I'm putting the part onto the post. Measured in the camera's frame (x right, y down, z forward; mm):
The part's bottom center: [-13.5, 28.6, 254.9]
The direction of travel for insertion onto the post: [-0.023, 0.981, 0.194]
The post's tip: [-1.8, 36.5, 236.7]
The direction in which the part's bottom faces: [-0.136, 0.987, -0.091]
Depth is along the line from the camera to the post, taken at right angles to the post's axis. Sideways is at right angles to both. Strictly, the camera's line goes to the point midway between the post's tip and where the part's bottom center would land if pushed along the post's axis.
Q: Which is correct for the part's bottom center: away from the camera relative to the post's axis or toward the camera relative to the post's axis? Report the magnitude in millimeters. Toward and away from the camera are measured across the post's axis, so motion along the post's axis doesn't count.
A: away, 19.7 mm

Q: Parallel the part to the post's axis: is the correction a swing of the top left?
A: yes

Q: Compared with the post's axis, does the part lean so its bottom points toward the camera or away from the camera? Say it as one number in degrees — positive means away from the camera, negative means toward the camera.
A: -16.3

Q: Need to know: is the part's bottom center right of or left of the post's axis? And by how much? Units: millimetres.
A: left, 11.4 mm
